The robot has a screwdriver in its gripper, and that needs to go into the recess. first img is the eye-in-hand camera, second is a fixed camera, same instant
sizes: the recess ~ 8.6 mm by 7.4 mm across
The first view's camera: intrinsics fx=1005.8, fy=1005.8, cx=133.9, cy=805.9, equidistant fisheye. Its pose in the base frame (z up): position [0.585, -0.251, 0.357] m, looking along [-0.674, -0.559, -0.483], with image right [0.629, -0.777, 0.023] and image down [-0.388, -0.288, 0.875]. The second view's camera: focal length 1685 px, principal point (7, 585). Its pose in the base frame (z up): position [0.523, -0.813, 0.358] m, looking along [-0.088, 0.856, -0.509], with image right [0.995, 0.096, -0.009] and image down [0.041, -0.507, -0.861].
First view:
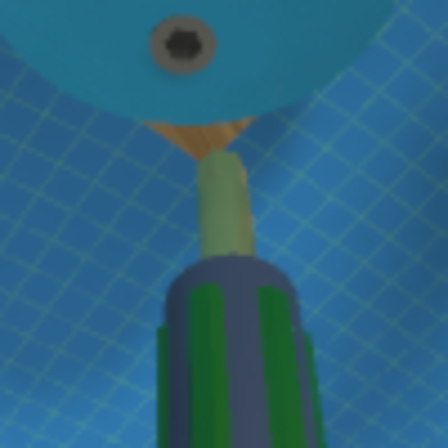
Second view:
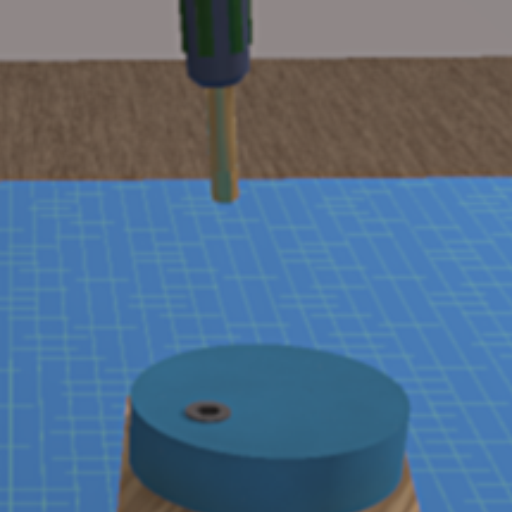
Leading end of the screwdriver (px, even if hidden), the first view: (220, 167)
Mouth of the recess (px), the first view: (183, 45)
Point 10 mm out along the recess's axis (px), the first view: (186, 58)
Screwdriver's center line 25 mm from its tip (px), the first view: (227, 250)
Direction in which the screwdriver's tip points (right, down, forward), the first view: [0.02, -0.92, 0.39]
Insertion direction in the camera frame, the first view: [-0.02, -0.88, 0.48]
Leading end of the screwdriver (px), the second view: (225, 200)
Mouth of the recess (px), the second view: (208, 410)
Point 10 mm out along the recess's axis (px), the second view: (209, 381)
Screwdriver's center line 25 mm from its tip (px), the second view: (221, 118)
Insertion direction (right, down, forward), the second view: [0.01, 0.86, 0.51]
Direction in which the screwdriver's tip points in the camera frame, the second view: [0.12, 0.84, 0.52]
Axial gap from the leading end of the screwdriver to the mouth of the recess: 70.2 mm
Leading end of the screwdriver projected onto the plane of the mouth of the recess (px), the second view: (213, 411)
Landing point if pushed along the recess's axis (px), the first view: (191, 43)
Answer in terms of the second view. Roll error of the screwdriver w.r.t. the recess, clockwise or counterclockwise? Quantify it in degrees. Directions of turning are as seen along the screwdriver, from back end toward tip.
Unclear from this view: somewhere between 17° clockwise and 13° counterclockwise. A closer look or another angle would help.
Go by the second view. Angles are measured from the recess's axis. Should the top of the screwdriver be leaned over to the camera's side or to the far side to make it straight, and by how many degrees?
To the far side, 2 degrees.
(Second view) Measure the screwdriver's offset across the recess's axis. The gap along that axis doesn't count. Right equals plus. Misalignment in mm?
1.6 mm
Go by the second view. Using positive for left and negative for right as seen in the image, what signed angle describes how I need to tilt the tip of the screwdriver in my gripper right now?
6°
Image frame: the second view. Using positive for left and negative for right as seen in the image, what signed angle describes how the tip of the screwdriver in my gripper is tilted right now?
-6°
